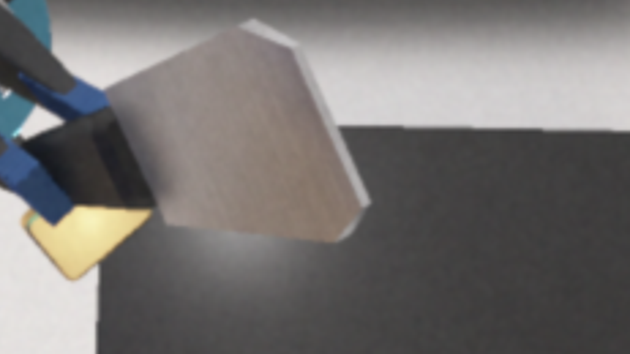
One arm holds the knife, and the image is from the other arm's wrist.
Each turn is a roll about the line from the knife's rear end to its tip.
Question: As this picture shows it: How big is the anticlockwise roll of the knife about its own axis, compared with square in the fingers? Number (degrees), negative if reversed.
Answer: -17
